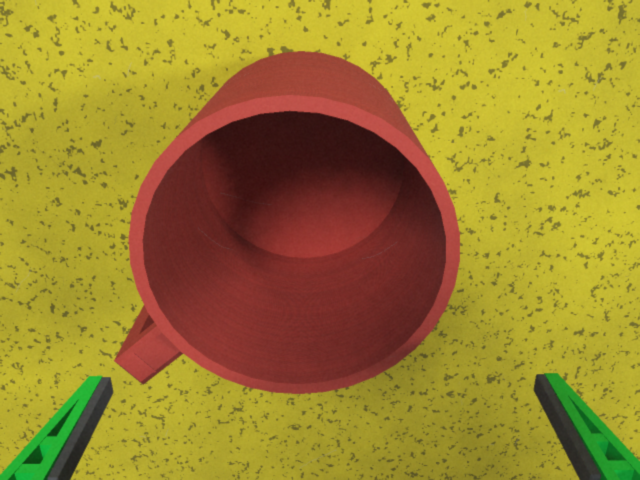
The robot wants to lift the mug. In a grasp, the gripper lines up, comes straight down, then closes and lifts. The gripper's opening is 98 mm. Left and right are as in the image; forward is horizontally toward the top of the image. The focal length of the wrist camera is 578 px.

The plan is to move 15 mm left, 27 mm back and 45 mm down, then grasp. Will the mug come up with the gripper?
No
